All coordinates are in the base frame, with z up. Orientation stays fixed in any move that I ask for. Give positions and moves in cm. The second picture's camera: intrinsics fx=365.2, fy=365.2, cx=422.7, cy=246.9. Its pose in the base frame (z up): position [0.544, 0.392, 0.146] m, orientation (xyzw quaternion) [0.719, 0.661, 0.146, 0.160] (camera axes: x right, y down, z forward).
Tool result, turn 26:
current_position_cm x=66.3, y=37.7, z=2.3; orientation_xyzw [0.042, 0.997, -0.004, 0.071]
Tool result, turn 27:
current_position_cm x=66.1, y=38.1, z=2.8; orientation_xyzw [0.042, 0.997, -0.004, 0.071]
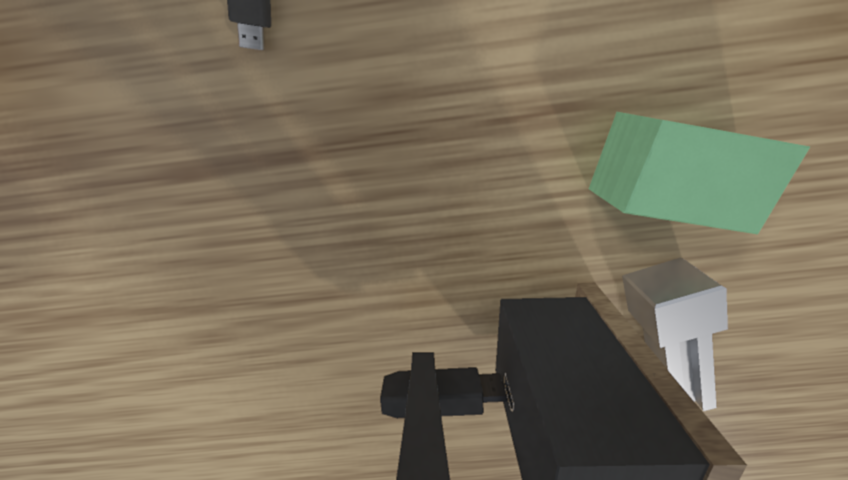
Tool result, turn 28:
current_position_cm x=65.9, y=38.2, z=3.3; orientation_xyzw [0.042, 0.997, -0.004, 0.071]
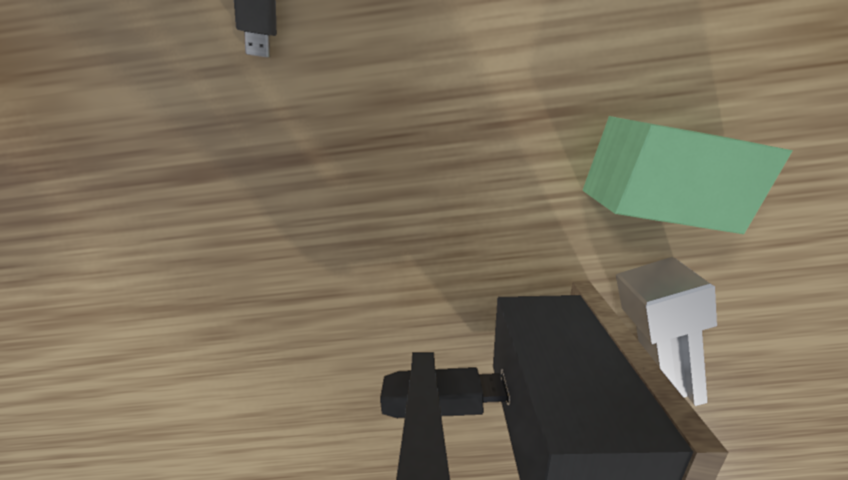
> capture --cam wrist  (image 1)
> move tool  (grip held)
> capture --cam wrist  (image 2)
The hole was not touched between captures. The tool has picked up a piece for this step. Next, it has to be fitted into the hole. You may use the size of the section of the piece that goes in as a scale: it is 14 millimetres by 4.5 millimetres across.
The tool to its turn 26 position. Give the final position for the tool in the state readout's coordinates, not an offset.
x=66.3, y=37.7, z=2.3
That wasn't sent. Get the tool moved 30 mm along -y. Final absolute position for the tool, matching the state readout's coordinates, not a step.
x=65.9, y=35.2, z=3.3
